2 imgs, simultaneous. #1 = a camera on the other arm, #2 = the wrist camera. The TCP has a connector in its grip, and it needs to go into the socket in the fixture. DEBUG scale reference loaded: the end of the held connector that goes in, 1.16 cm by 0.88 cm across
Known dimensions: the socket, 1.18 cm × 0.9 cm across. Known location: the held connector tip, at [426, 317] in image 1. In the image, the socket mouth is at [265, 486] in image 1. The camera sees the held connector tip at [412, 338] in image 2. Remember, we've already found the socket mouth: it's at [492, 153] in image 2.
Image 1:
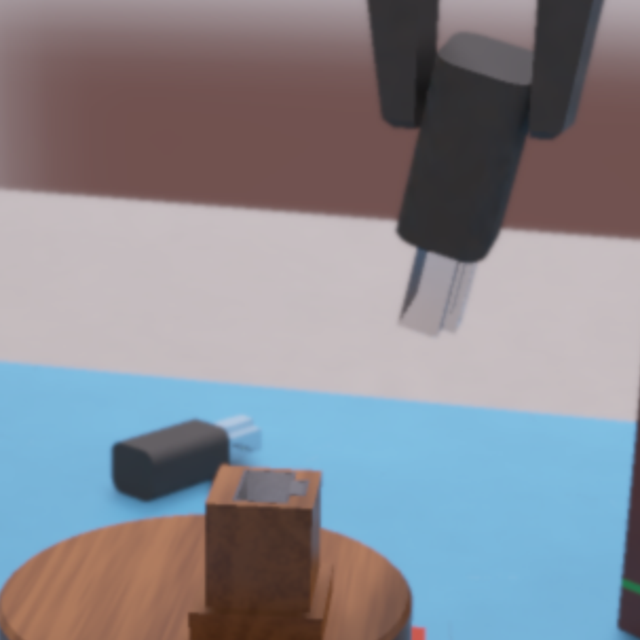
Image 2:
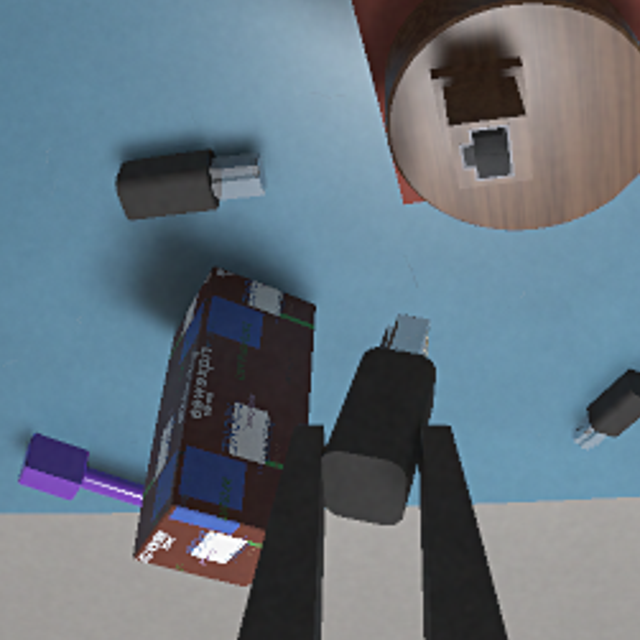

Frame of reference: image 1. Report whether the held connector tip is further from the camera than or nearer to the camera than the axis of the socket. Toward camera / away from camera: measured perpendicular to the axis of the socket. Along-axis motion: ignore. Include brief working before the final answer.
Image 1: tip at [426, 317], socket at [265, 486]
Image 2: tip at [412, 338], socket at [492, 153]
Let g be the gap along the axis, d the offset away from image 1's camera, and s the offset to the right in image 1
s ≈ 23.8 mm
In image 1 it looks 27.4 mm out along the axis: 0.94 g + 0.35 d - 0.02 s = 27.4
In image 2 it looks 34.9 mm out along the axis: 0.58 g + 0.82 d = 34.9
Solving: g = 18.7 mm, d = 29.3 mm
Answer: further
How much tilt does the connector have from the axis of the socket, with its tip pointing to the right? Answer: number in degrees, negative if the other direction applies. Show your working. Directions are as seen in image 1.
Tip at [426, 317]
30 mm back along its center line: [470, 146]
If it were straight, that would be at [435, 129]
The difference has a component of 32.8 px to the right
At about 6.52 px/mm, that's 32.8 / 6.52 = 5.0 mm
Its rear end leans asin(5.0 / 30) = 10° that way, so its tip points to the left
Answer: -10
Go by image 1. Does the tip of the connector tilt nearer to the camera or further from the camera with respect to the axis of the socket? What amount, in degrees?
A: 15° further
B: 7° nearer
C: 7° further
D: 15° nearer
A
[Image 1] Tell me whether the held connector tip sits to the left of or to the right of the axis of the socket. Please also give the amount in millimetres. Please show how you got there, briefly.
Tip at [426, 317], socket at [265, 486]
Gap along the axis ≈ 18.7 mm
Pushed straight in, it lands at [421, 427]
Its miss has a component of 153.0 px to the right
Scale that way ≈ 6.44 px/mm
Offset = 153.0 / 6.44 = 23.8 mm
Answer: 23.8 mm right
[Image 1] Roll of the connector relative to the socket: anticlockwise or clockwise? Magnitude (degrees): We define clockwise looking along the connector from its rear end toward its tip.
12° clockwise
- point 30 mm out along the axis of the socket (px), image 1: [268, 284]
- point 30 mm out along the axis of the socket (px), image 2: [511, 254]
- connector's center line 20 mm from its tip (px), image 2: [392, 398]
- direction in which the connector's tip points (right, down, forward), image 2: [0.23, -0.68, 0.70]
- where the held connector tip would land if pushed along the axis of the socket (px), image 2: [410, 276]
